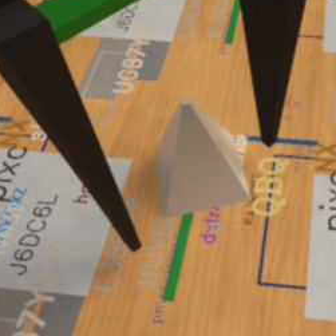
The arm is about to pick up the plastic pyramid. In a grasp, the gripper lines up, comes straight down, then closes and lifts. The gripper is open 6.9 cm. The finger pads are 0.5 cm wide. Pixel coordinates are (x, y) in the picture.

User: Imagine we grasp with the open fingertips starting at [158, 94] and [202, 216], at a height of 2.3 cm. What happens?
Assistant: It's held firmly, and lifts cleanly.
